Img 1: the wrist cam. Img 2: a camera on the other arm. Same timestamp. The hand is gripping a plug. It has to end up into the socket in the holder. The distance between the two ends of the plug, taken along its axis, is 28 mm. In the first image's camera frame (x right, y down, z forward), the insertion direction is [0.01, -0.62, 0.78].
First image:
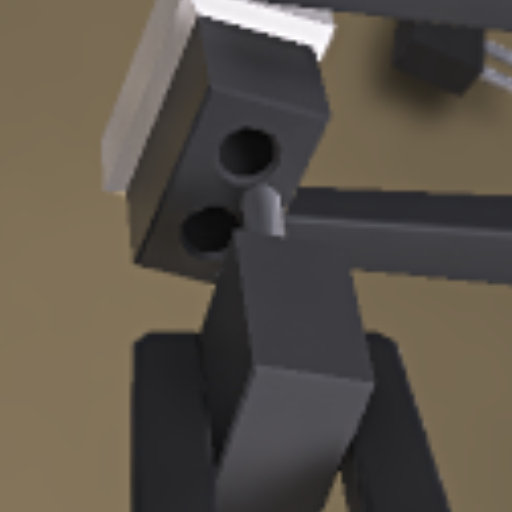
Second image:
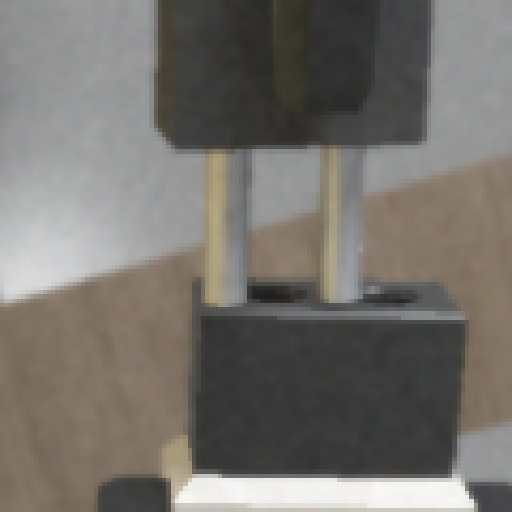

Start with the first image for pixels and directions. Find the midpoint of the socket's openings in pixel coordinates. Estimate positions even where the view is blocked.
[229, 195]
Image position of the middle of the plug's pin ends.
[247, 239]
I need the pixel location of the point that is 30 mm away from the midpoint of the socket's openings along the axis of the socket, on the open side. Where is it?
[267, 423]
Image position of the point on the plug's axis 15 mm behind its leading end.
[264, 350]
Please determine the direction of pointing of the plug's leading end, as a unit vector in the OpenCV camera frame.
[0.01, -0.64, 0.76]
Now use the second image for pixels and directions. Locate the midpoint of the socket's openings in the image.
[326, 294]
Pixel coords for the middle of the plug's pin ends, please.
[281, 299]
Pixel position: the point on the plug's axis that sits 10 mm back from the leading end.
[285, 156]
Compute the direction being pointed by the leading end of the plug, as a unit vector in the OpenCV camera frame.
[0.01, 0.93, 0.38]
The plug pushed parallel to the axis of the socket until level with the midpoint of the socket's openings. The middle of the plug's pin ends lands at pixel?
[281, 303]
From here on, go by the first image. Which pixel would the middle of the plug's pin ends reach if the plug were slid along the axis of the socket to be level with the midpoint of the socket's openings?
[247, 237]
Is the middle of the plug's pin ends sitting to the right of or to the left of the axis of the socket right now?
Right
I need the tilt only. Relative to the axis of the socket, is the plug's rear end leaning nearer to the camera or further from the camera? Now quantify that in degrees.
1° further
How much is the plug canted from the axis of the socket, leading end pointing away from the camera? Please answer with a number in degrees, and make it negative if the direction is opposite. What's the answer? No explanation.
-1
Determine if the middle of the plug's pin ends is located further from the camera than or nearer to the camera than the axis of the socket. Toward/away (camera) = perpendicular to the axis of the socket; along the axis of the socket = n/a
Further
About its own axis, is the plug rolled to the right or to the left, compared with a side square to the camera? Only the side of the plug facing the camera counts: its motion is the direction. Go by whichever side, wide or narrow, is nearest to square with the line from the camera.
Right
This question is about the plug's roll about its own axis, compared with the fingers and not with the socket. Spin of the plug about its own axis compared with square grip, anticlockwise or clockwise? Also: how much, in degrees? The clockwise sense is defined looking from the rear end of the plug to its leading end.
11° clockwise
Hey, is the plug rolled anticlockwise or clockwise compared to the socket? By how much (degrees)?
6° anticlockwise
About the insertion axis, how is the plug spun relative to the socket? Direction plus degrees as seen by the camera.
CCW 6°
